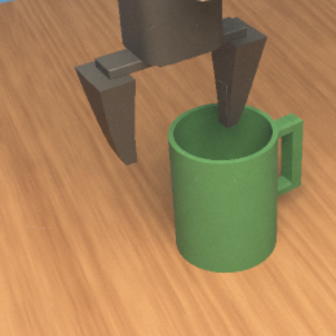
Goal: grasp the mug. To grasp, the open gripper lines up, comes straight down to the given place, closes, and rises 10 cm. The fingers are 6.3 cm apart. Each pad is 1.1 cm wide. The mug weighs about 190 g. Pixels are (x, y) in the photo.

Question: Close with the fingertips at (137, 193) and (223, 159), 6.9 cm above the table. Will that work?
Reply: Yes
